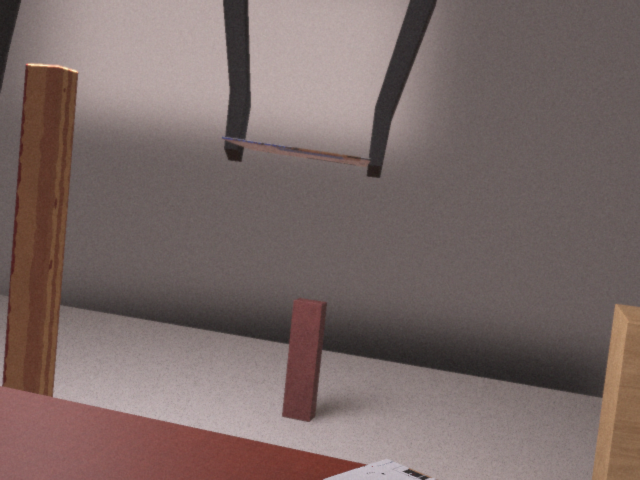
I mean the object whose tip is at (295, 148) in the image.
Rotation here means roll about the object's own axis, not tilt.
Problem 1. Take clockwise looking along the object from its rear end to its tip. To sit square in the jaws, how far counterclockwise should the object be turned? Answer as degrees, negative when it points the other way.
-2
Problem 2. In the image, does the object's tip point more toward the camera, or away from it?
toward
